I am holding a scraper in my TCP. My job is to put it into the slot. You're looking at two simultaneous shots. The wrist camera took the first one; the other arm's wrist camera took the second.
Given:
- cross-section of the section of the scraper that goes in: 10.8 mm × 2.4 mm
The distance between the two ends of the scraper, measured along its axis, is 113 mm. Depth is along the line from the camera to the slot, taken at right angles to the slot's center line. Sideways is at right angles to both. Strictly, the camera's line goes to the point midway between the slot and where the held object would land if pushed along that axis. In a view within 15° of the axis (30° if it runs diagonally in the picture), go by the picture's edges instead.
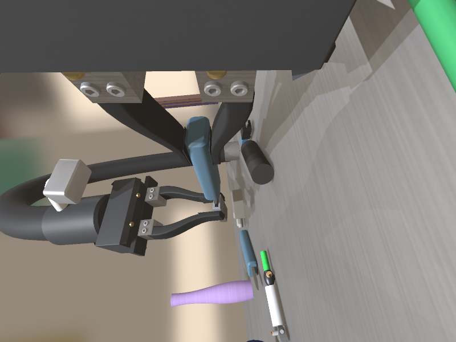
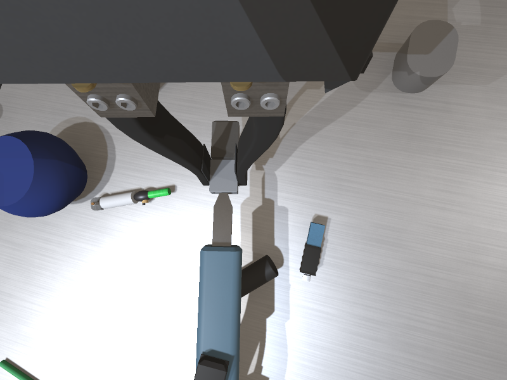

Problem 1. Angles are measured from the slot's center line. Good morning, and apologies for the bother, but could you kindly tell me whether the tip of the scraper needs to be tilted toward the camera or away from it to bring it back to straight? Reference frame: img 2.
Away
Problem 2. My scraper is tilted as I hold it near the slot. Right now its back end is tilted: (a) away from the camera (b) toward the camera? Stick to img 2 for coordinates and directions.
a
